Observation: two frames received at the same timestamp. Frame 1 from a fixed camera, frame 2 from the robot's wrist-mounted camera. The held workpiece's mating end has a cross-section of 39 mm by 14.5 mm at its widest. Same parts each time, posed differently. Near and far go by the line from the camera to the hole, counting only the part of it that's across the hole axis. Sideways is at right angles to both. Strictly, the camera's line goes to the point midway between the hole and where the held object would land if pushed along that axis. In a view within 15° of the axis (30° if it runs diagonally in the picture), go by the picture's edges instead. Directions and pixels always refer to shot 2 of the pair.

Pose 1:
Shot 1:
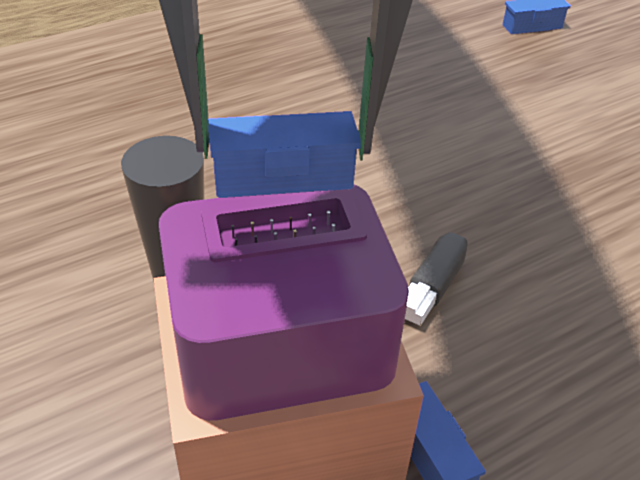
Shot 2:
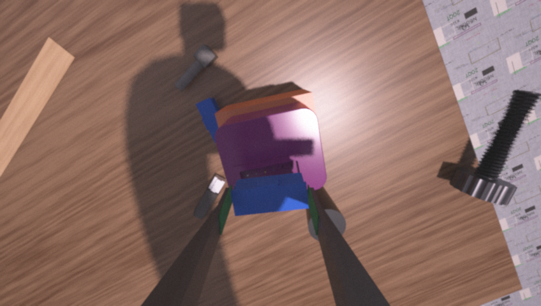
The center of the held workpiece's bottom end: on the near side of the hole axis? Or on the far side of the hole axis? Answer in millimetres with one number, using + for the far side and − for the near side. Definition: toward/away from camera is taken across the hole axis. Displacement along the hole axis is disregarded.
0
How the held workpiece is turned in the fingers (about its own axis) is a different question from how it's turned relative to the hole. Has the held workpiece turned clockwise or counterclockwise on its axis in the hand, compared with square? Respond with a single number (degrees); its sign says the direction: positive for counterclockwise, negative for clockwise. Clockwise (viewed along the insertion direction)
7
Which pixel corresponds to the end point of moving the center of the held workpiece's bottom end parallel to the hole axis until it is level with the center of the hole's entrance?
x=270, y=176
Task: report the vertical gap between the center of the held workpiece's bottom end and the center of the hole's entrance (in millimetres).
17

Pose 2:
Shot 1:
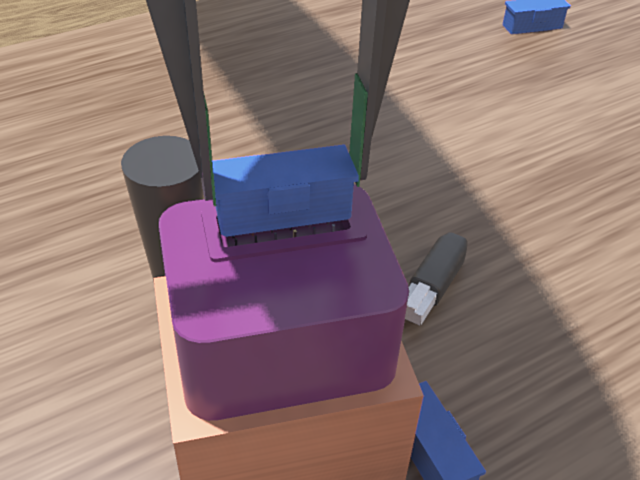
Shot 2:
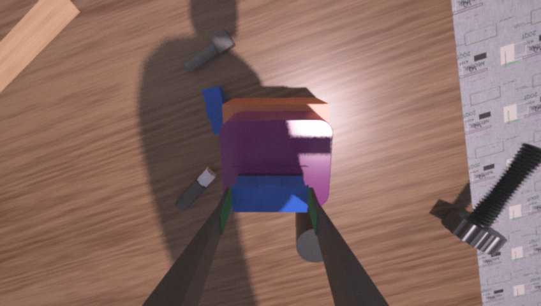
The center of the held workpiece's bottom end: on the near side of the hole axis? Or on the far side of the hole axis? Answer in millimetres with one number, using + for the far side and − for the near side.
0
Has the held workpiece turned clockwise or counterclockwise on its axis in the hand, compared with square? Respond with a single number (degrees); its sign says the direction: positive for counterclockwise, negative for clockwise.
0
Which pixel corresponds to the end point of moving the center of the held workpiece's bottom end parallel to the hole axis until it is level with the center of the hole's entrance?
x=270, y=184
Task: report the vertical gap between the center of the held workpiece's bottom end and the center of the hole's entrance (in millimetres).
4

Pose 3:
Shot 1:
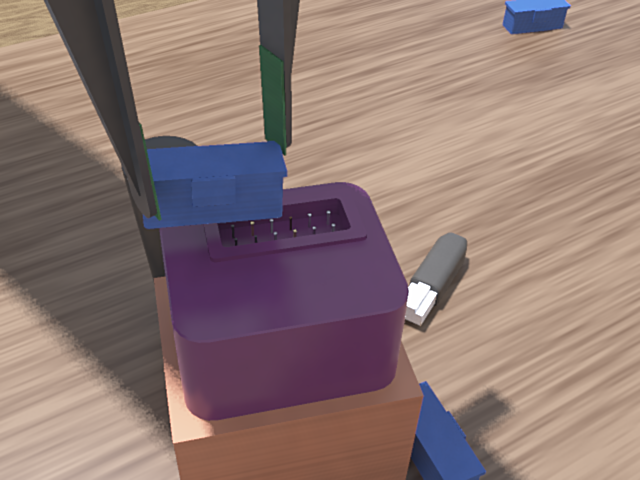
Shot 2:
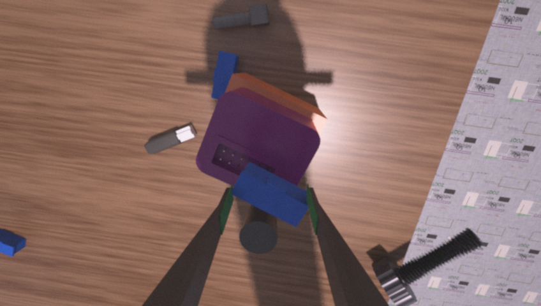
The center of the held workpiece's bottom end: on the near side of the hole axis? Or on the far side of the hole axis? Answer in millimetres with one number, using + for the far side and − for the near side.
3
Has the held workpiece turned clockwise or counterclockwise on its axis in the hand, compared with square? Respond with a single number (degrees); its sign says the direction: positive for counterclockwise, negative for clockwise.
-27
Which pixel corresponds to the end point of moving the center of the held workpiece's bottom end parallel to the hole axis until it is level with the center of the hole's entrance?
x=273, y=179
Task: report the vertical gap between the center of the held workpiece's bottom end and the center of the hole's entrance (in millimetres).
9

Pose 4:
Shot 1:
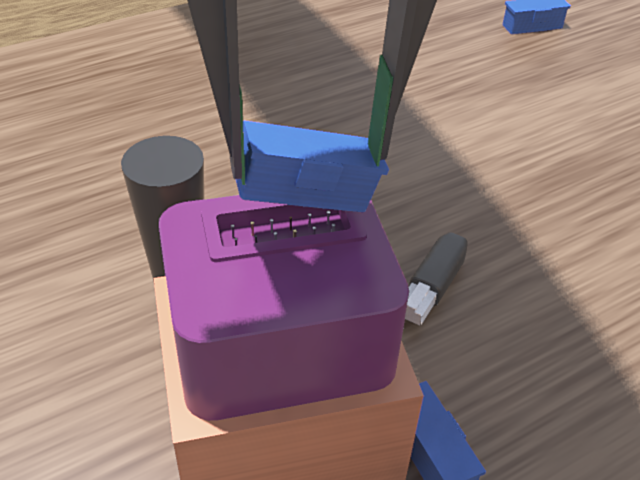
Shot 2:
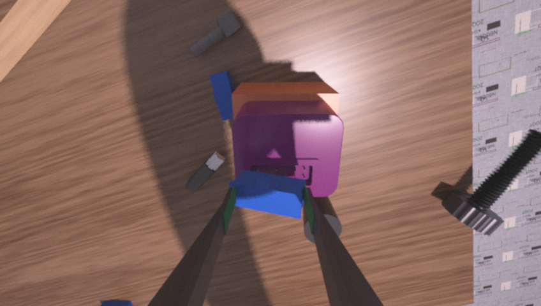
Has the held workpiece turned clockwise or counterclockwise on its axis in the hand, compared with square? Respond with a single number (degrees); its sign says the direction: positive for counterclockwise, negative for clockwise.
-1
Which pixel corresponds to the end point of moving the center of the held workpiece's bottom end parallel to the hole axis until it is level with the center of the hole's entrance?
x=273, y=175
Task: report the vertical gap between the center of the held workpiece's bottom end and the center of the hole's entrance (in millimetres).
11

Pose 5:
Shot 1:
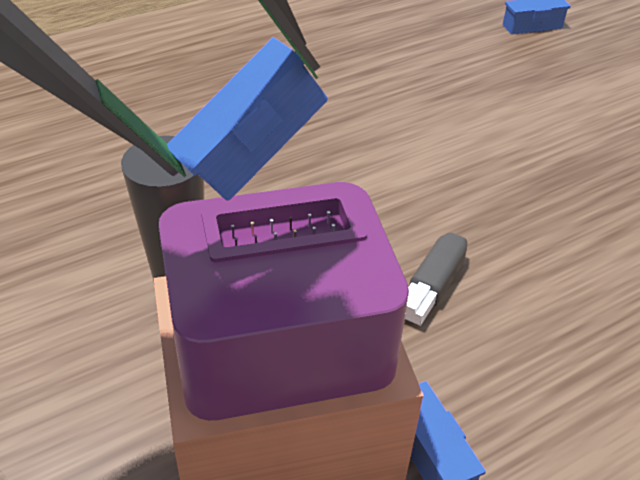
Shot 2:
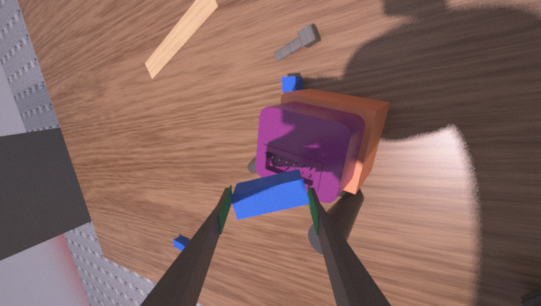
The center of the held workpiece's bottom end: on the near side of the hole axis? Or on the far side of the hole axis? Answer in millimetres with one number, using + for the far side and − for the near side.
-3
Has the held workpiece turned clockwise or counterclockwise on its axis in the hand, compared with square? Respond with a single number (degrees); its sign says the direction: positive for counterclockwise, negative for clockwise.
14
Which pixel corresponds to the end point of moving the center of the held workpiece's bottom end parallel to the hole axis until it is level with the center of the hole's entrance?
x=294, y=170
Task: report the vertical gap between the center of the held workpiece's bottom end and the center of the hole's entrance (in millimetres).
31
